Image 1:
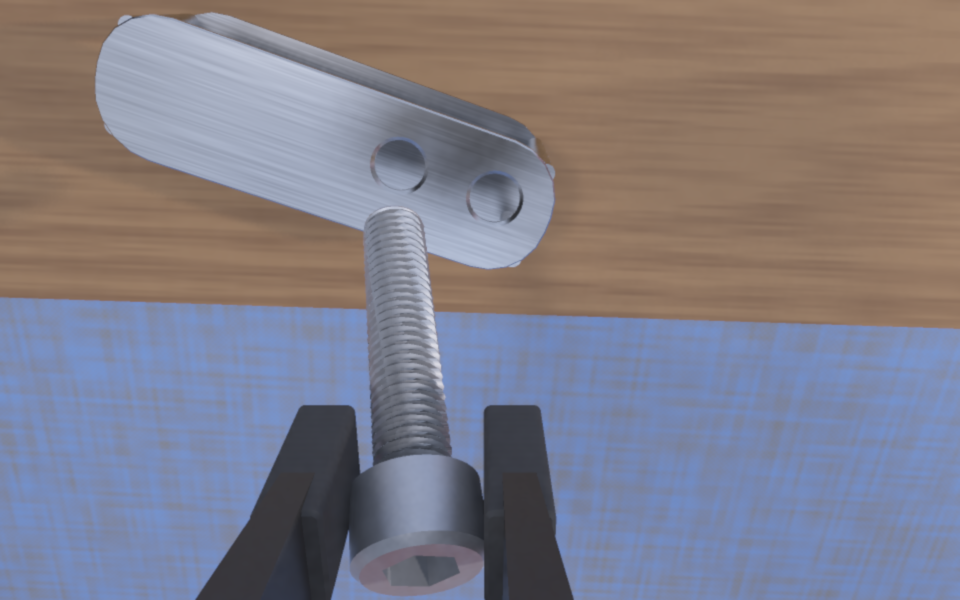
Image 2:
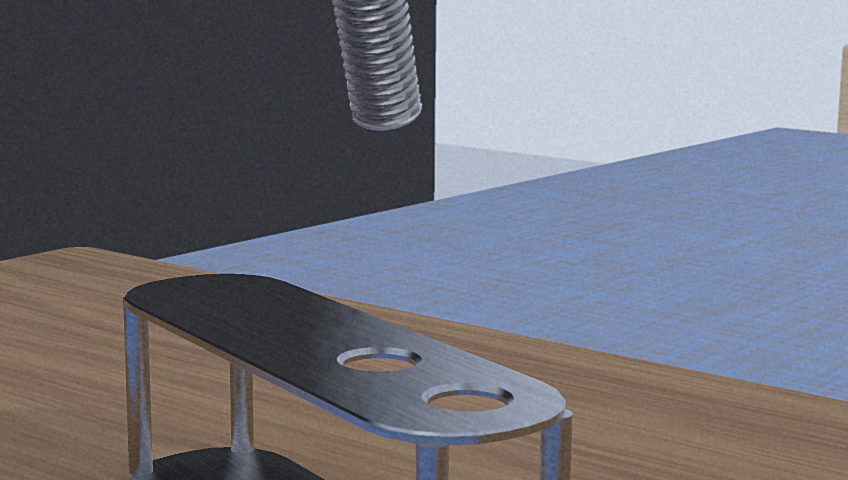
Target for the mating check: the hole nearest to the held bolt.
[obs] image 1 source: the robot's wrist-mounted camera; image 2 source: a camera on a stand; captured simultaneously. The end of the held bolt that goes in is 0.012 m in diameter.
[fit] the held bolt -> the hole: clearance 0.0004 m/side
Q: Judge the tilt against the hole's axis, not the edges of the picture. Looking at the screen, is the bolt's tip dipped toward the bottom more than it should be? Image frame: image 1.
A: No
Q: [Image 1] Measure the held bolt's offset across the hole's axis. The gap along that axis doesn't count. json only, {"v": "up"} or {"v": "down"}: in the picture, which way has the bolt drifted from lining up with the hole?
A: {"v": "down"}
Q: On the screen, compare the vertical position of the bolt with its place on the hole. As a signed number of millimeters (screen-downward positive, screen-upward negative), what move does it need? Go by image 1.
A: -2.7 mm
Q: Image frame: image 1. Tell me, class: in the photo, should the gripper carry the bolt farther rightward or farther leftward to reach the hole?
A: It should carry it farther leftward.
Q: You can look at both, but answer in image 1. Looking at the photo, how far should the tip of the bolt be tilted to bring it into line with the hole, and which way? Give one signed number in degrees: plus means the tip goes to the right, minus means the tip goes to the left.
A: 8°
